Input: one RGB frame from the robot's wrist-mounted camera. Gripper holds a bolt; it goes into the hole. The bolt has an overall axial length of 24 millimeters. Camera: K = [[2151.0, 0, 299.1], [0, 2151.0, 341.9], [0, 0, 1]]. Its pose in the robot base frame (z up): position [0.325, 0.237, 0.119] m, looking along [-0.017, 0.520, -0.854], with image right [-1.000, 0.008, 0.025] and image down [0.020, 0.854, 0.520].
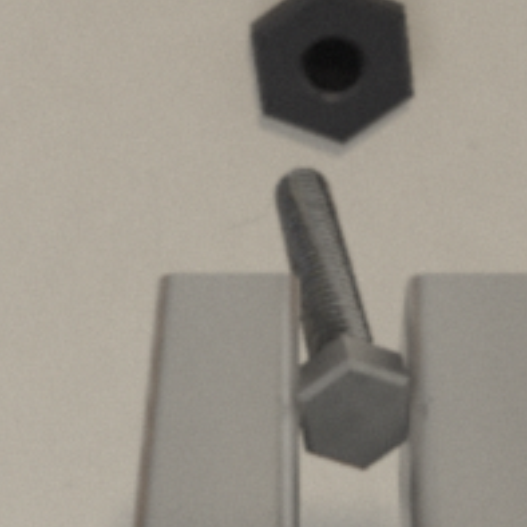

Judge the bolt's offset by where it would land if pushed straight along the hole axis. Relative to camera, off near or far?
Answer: Far

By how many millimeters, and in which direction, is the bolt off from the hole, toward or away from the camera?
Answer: 0.7 mm away from the camera

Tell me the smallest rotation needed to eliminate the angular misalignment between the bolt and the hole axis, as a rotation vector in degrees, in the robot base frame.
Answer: [-4, 4, 0]

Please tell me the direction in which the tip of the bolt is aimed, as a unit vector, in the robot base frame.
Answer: [0.07, 0.08, -0.99]

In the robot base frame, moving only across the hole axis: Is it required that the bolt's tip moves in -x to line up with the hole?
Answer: Yes

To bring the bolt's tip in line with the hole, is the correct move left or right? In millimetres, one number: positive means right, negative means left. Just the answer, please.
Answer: 2.2

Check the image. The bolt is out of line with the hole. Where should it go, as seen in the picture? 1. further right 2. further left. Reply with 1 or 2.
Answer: 1

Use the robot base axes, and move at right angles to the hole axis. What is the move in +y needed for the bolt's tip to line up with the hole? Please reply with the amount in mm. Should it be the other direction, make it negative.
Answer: -0.9

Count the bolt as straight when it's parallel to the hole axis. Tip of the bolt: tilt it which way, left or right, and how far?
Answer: 4° to the right

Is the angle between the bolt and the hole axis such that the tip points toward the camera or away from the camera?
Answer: Away

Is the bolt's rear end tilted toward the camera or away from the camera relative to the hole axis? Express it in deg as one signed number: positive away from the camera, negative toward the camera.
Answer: -4
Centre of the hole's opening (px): (333, 68)
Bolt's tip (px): (302, 192)
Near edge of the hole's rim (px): (331, 41)
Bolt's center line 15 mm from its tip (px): (333, 321)
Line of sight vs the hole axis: 24 deg
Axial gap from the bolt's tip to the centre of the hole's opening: 13.3 mm
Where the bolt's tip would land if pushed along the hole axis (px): (296, 83)
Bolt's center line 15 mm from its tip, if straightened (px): (310, 344)
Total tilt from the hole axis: 6 deg
